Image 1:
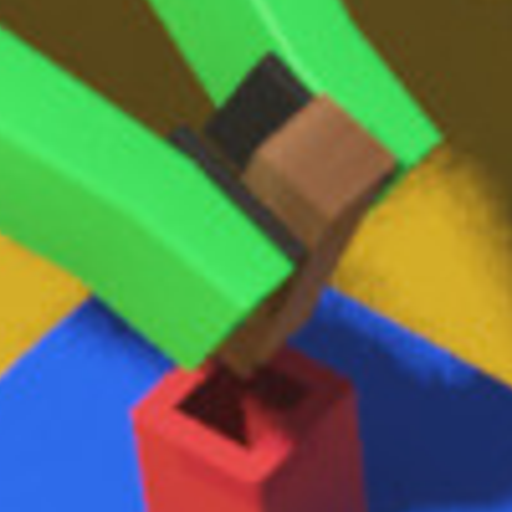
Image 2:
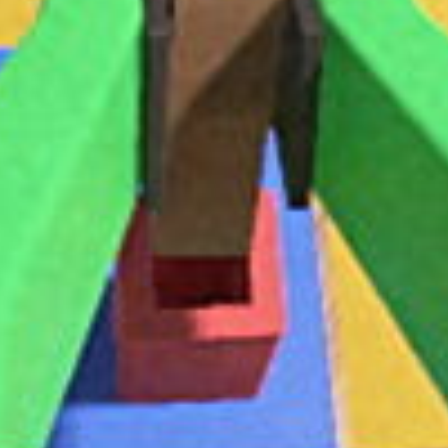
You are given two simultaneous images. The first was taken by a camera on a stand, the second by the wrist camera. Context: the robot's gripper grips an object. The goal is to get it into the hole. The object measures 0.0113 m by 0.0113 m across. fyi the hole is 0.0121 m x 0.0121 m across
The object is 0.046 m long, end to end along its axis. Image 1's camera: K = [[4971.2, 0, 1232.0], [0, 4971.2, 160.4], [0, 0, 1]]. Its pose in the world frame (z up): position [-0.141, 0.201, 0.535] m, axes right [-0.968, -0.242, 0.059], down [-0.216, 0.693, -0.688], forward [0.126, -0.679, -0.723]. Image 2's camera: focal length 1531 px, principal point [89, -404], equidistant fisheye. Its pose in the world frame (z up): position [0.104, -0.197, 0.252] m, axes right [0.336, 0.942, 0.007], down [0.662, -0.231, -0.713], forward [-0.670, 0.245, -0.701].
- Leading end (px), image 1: [241, 317]
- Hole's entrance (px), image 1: [242, 399]
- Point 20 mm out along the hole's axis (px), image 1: [228, 288]
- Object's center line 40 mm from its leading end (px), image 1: [316, 176]
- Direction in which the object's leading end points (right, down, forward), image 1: [-0.38, 0.42, 0.82]
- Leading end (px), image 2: [197, 221]
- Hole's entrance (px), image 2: [201, 263]
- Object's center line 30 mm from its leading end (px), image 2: [221, 15]
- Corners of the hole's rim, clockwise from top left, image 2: [149, 220], [246, 216], [254, 305], [154, 310]
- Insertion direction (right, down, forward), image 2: [-0.01, 0.71, 0.70]
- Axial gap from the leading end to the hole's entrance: 14 mm
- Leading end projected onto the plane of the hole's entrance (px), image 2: [190, 262]
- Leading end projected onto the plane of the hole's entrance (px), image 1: [251, 392]
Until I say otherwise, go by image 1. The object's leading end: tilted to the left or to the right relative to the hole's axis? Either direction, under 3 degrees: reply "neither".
Left
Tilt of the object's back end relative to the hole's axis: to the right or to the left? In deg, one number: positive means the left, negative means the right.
-14.7
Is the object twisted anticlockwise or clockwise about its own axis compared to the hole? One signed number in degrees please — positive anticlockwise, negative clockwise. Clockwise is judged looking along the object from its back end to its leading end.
-1.7
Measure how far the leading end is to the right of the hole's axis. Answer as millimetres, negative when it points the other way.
1
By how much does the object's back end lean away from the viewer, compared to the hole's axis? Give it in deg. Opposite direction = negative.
-19.8
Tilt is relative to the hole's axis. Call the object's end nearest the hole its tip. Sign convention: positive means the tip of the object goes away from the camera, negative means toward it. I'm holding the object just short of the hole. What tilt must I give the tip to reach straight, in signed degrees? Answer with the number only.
-19.8
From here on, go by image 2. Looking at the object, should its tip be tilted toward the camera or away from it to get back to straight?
away
